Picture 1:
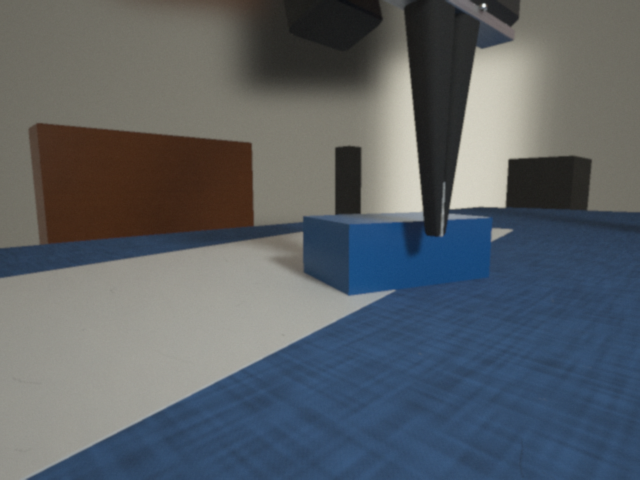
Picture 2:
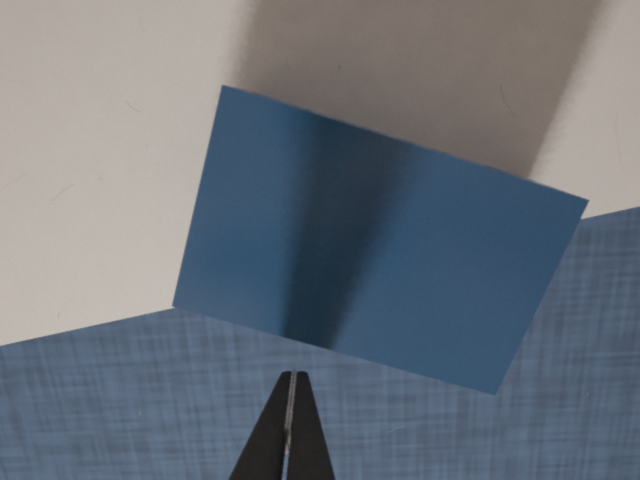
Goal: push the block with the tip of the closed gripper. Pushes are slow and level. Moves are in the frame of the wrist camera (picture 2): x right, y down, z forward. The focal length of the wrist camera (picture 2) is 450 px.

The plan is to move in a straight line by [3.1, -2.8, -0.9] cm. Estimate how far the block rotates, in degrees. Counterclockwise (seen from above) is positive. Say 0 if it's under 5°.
23
